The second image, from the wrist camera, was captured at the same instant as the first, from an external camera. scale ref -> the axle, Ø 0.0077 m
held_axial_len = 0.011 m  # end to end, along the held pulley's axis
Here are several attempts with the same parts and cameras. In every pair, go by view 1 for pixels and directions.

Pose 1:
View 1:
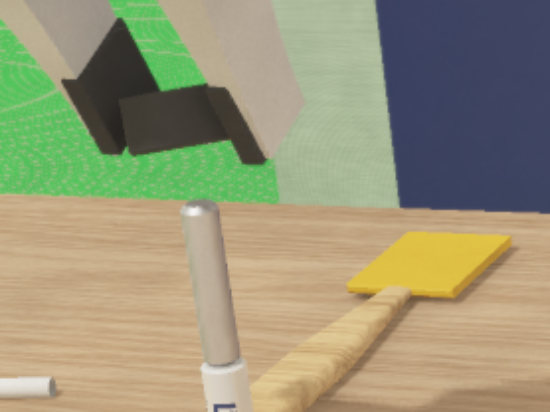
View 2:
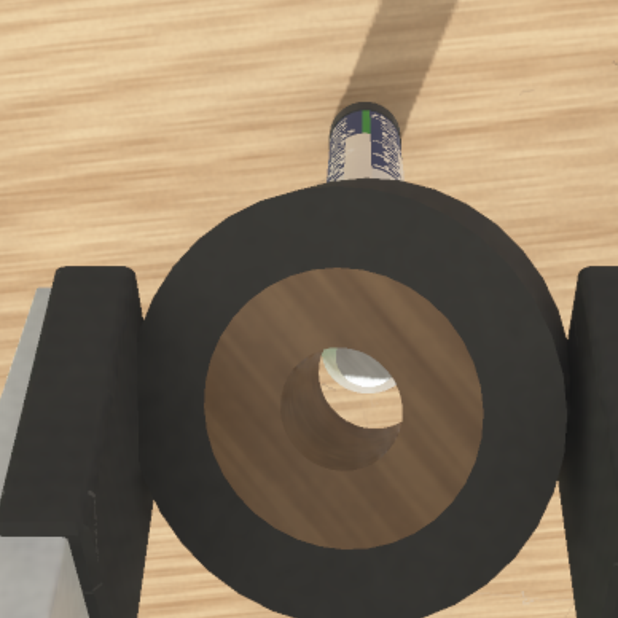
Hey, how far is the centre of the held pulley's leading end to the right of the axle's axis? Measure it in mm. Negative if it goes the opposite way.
+2.2
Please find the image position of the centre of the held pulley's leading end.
(200, 145)
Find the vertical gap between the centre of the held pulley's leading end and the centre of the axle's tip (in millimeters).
10.8 mm

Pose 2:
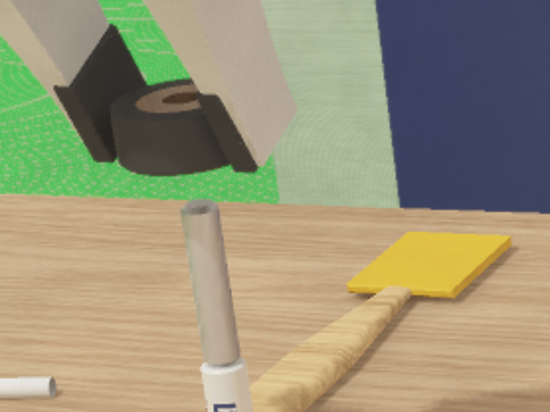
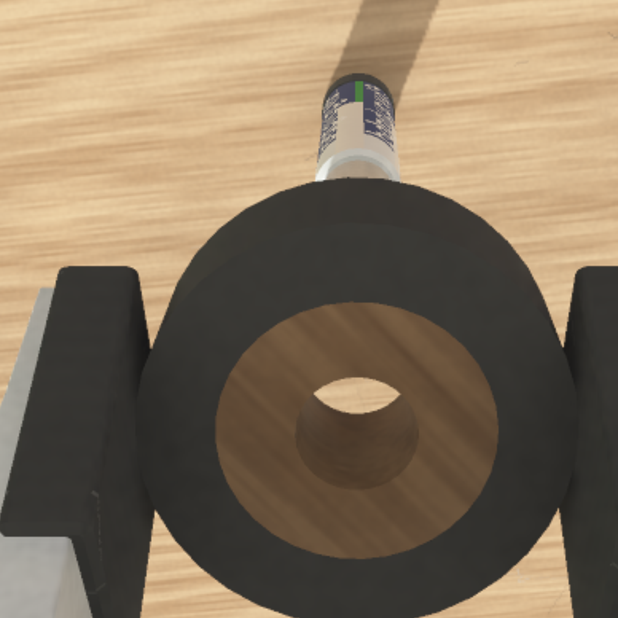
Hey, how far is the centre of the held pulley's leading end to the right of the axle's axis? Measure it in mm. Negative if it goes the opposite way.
0.0
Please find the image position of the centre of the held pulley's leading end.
(190, 153)
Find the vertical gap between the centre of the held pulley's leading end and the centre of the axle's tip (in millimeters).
10.1 mm

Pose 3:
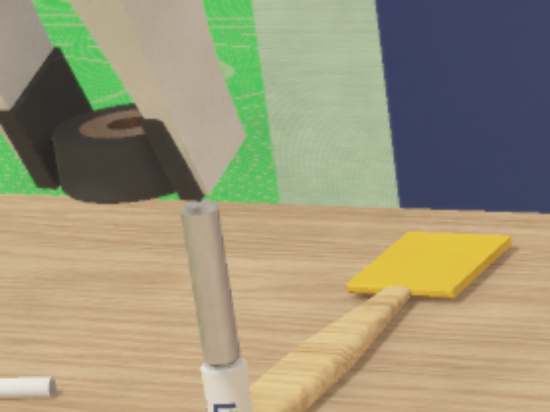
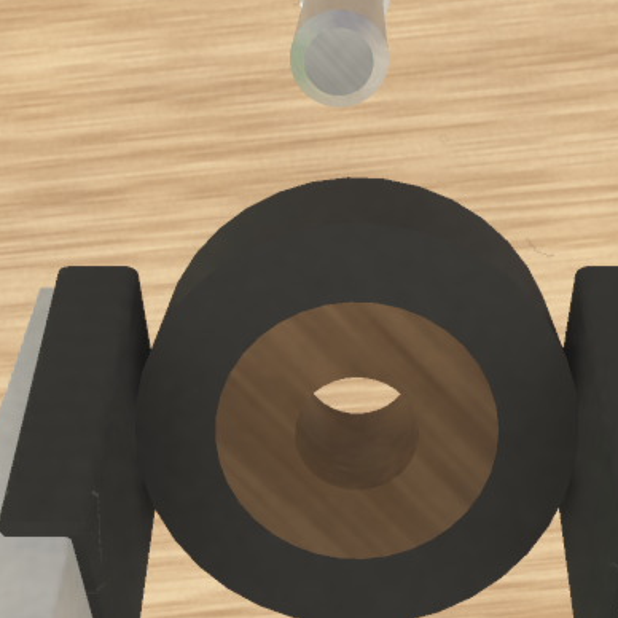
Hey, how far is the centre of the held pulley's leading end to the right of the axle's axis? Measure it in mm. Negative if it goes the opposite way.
-11.1
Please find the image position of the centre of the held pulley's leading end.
(136, 180)
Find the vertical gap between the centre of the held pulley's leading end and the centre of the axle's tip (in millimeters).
11.4 mm

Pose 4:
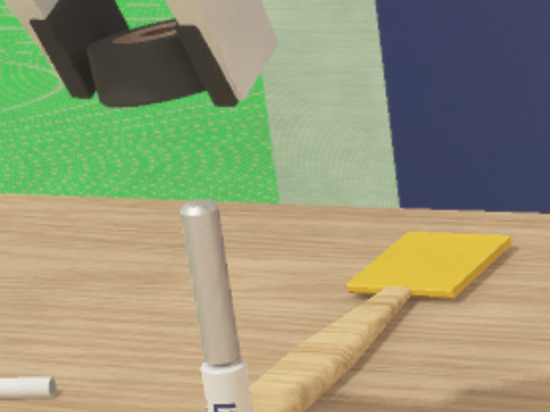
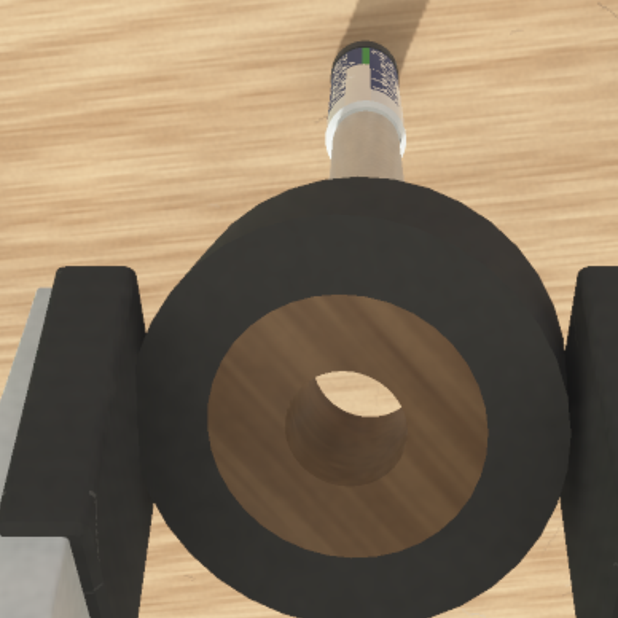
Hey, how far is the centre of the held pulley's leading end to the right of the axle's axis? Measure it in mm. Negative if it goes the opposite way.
-1.6
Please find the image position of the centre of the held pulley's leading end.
(172, 88)
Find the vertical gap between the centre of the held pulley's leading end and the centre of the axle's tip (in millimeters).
23.8 mm

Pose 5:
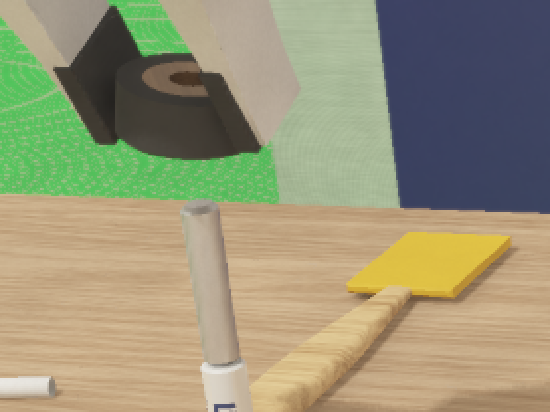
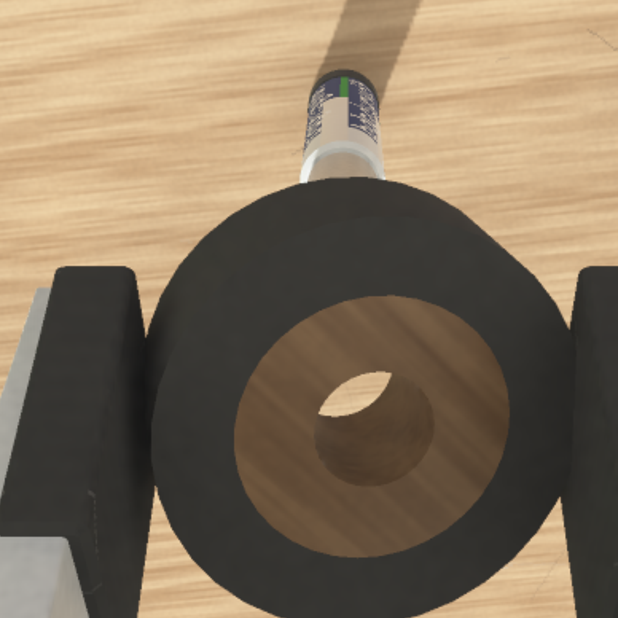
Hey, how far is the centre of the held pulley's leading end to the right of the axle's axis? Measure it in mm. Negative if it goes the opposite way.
0.0
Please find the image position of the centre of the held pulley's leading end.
(187, 133)
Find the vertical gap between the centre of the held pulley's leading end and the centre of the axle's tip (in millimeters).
14.1 mm

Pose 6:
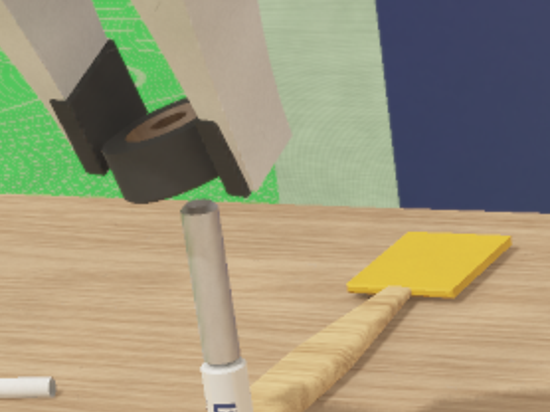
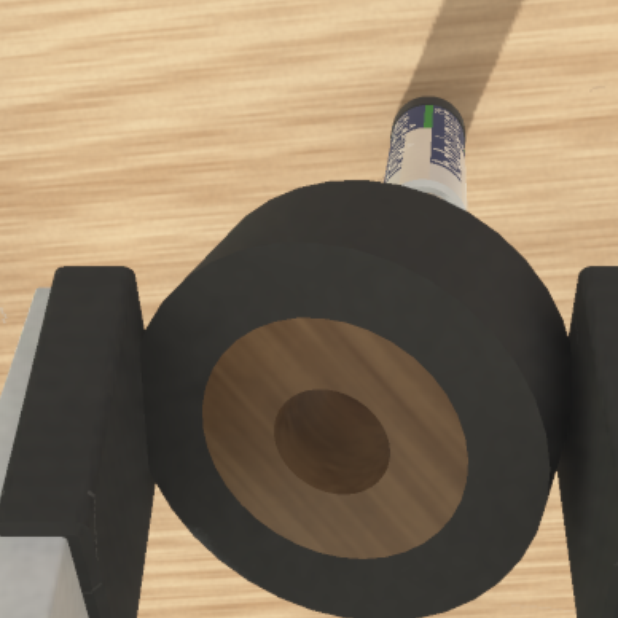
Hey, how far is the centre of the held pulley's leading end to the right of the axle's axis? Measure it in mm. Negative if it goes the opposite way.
-0.4
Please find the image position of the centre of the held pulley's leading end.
(191, 172)
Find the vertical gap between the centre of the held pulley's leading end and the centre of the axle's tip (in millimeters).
5.4 mm
